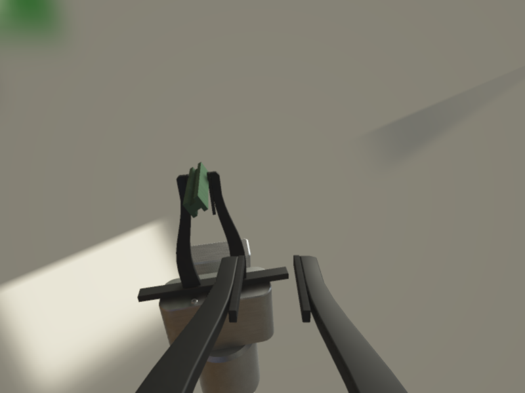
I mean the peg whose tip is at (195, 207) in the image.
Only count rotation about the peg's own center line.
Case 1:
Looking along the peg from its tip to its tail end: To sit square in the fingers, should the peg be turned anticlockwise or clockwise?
clockwise
